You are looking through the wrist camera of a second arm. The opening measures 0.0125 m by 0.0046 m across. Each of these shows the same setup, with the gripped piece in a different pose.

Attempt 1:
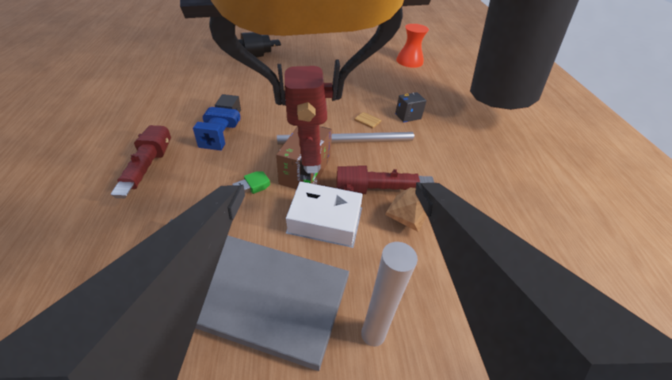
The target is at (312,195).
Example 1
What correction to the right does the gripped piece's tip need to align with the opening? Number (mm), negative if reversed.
-0.2
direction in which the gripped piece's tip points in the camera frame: [-0.01, 0.51, 0.86]

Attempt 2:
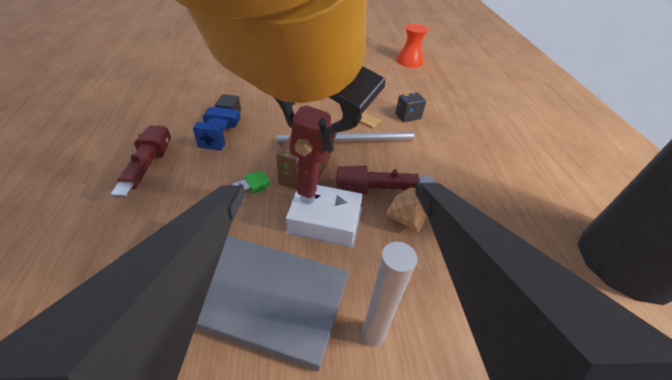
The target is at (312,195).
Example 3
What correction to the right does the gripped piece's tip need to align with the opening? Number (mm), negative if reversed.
+5.5
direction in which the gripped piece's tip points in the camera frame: [-0.11, 0.58, 0.81]
